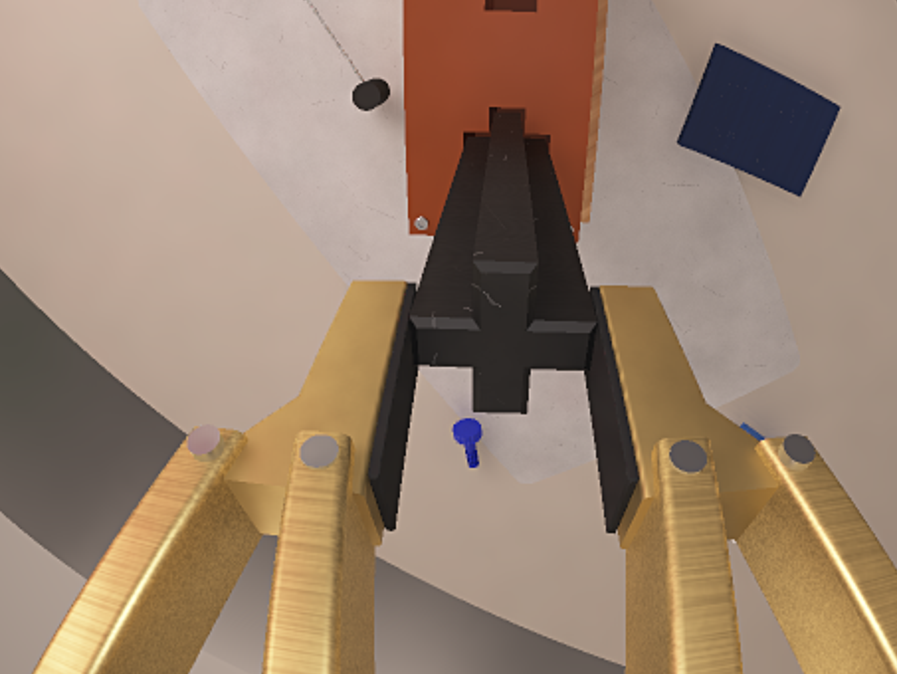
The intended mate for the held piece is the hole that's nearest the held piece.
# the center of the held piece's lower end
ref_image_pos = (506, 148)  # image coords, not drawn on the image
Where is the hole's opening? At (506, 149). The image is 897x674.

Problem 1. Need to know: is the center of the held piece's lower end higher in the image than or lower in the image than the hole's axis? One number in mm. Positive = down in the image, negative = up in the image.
-1.0
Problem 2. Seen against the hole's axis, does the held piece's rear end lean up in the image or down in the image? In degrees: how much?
0°
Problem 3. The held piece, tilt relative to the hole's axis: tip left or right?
left
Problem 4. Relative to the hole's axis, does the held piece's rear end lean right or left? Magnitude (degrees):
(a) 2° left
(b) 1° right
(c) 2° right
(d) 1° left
c
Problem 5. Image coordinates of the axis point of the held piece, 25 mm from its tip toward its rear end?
(505, 166)
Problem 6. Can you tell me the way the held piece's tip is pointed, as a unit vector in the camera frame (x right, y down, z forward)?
[0.01, -0.53, 0.85]
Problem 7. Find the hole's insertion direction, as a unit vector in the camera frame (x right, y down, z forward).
[0.05, -0.53, 0.85]
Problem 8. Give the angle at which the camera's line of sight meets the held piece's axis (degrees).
14
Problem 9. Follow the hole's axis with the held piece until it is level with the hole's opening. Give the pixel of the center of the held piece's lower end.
(506, 147)
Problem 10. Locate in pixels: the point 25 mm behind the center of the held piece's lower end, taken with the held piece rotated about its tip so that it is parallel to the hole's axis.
(502, 166)
